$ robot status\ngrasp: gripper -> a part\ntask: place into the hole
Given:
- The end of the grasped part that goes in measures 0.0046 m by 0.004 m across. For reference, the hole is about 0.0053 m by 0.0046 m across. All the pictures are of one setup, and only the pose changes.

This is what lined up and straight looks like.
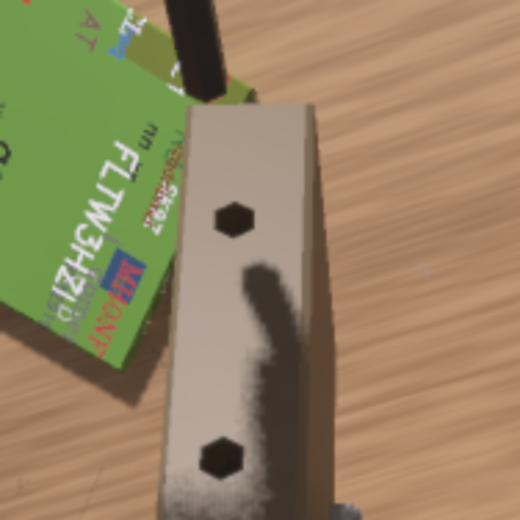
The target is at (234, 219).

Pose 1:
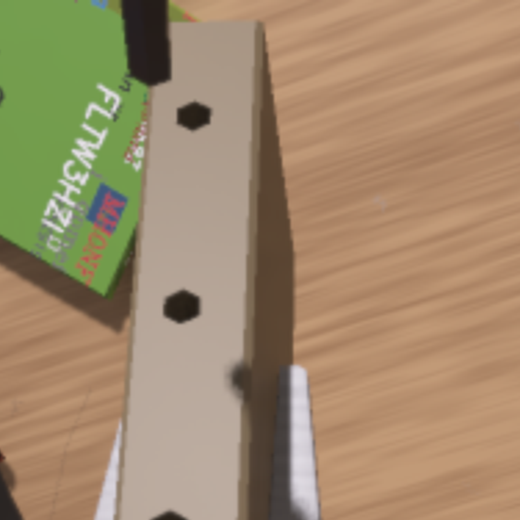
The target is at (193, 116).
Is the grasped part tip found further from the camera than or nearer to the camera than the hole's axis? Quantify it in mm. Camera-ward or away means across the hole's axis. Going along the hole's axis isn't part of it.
nearer, 26.3 mm

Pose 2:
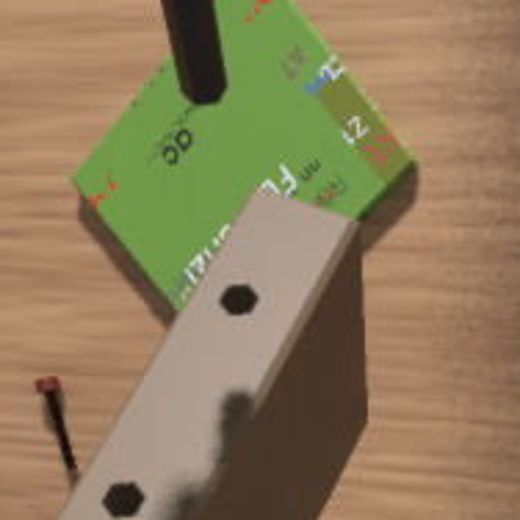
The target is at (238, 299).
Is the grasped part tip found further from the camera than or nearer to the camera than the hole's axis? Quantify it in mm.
nearer, 0.4 mm
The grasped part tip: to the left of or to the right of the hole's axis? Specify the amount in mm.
right, 1.1 mm

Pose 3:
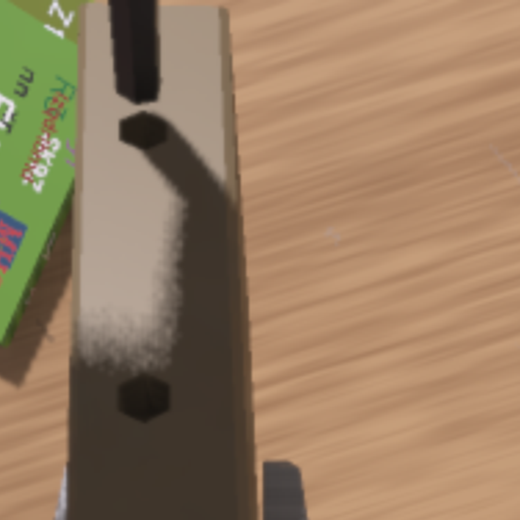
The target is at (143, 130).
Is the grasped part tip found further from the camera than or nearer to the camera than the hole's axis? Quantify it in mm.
further, 1.7 mm
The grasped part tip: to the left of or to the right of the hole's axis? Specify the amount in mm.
right, 0.2 mm

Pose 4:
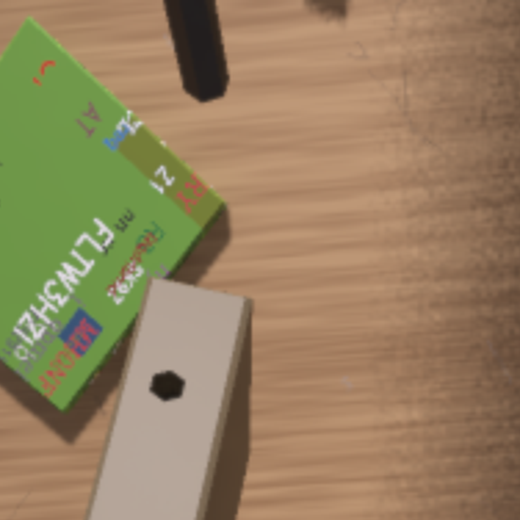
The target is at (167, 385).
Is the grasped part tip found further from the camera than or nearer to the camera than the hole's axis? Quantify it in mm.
further, 2.5 mm
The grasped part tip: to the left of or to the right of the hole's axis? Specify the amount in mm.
right, 7.2 mm

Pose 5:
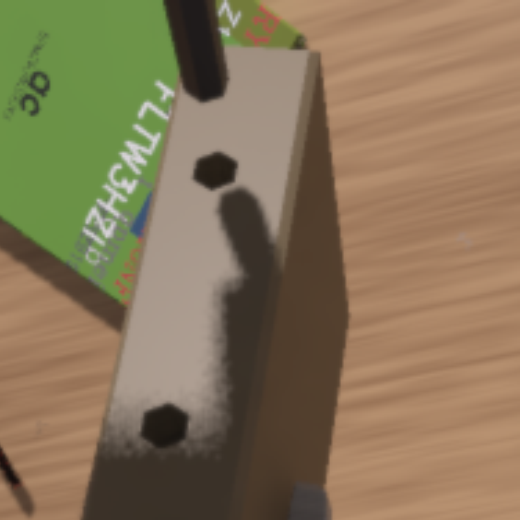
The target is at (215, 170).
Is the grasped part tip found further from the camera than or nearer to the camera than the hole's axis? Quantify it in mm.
further, 0.2 mm
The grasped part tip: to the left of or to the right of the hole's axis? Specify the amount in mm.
right, 1.3 mm

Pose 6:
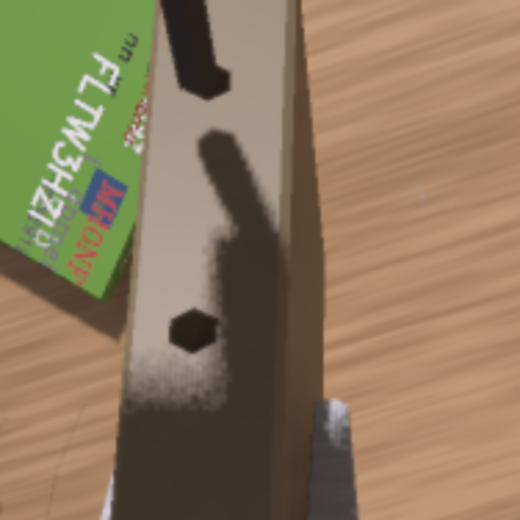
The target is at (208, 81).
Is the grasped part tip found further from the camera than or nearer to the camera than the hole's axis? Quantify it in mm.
nearer, 5.7 mm
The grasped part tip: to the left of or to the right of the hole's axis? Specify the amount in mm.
left, 1.0 mm

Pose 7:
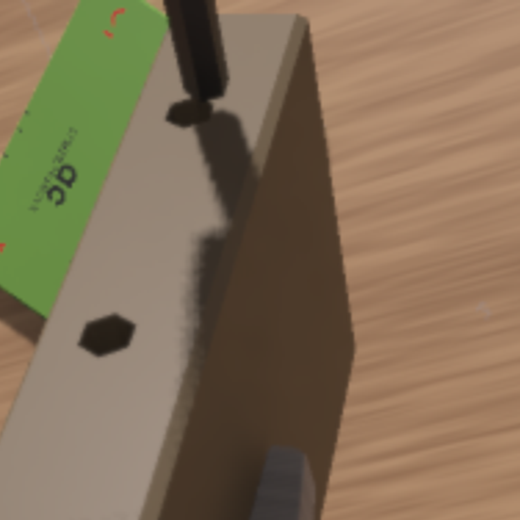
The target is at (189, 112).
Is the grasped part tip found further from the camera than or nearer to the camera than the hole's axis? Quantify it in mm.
nearer, 1.1 mm
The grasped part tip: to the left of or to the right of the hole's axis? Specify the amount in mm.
right, 2.3 mm
